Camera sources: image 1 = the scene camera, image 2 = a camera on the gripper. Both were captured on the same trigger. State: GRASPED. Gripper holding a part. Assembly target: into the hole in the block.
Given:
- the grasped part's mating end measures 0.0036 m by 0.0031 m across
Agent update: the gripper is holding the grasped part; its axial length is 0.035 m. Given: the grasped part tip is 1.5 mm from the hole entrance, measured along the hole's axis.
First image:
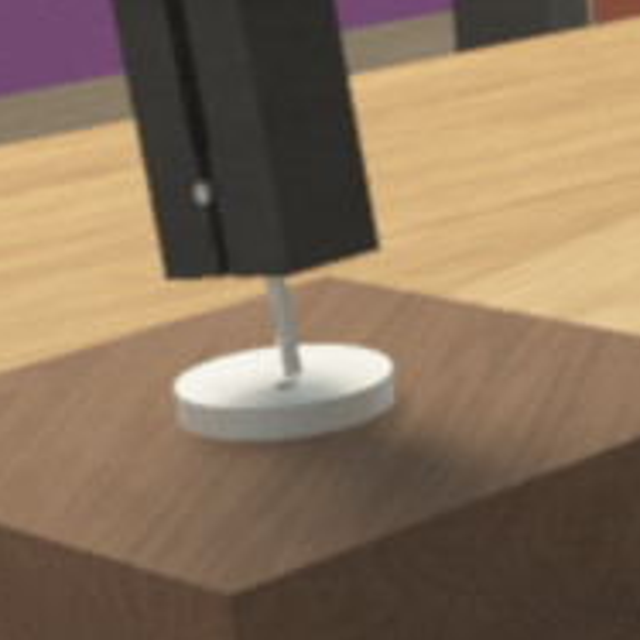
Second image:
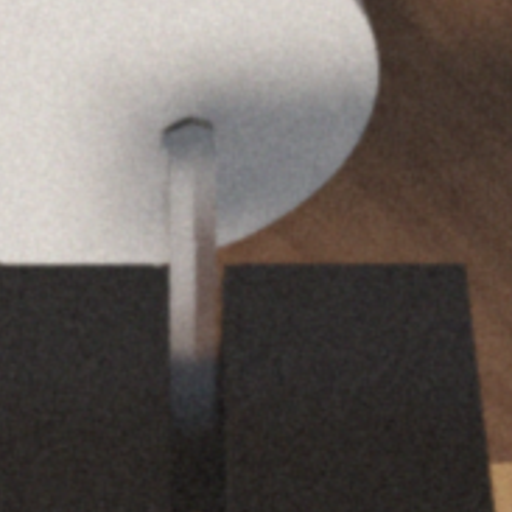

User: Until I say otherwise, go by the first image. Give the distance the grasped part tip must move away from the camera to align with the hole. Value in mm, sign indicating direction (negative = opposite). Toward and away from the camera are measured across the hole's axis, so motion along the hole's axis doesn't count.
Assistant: -1.0
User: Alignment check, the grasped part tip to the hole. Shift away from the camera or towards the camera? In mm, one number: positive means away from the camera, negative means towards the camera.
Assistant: -1.0
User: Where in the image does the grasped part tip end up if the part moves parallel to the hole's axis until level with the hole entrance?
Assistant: (294, 382)
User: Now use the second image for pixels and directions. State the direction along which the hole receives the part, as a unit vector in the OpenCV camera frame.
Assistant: [-0.15, -0.76, 0.64]
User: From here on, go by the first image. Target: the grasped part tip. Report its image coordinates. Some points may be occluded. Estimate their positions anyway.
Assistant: (293, 373)
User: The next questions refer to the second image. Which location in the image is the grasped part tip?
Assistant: (192, 138)
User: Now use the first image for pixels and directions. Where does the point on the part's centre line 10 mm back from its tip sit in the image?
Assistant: (282, 316)
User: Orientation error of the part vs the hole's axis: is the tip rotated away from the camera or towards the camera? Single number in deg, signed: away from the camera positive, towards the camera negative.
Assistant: -7
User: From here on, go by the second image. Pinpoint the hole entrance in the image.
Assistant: (188, 137)
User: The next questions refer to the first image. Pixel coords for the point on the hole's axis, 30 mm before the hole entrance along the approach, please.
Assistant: (269, 211)
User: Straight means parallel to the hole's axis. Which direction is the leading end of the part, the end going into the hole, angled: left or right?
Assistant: right
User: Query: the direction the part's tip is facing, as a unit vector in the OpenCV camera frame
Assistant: [0.17, 0.98, 0.13]
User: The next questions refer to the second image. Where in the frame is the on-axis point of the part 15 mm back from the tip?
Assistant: (194, 309)
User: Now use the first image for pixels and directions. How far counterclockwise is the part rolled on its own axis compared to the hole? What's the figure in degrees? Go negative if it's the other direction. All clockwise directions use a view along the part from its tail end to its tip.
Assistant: 1
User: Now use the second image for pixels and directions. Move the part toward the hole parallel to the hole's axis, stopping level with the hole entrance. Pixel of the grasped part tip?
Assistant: (188, 123)
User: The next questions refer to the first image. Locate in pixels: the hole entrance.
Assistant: (286, 384)
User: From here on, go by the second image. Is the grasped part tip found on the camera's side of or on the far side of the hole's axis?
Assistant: camera's side
